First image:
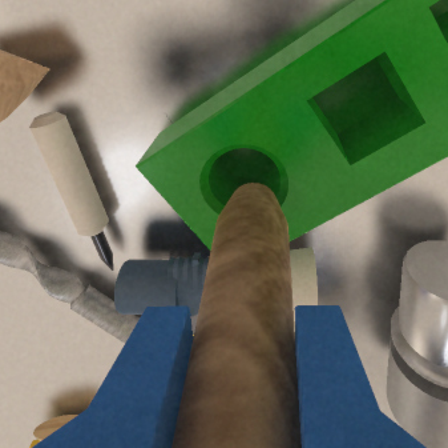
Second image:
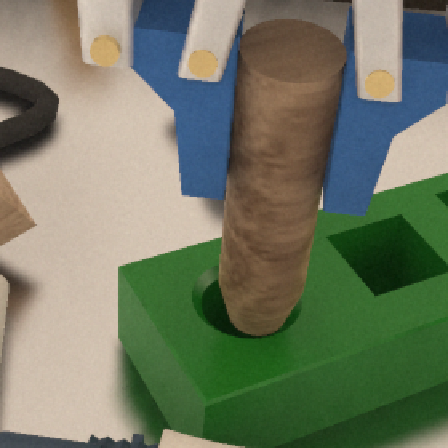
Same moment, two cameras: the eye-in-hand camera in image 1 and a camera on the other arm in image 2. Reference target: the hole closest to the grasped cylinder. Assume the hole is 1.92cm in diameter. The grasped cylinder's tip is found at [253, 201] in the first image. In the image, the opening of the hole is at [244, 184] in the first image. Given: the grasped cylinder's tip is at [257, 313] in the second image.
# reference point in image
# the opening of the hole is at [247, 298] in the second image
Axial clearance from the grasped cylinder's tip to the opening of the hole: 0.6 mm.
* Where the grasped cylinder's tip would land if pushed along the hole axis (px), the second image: [256, 315]
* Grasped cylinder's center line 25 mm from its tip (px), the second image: [268, 227]
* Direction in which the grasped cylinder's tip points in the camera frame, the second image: [-0.08, 0.67, 0.74]
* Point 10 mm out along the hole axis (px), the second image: [251, 263]
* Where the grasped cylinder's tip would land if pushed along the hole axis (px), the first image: [254, 200]
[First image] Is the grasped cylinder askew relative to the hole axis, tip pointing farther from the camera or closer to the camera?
Closer
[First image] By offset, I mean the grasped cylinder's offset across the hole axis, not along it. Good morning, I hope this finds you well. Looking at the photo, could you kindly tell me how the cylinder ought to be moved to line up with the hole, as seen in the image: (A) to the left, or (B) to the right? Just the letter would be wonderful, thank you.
A
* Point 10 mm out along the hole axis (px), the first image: [241, 207]
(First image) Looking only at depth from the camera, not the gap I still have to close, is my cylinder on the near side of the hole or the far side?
It's on the far side.
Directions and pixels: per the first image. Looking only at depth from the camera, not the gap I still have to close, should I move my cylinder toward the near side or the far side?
Toward the near side.
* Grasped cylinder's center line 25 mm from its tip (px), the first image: [248, 279]
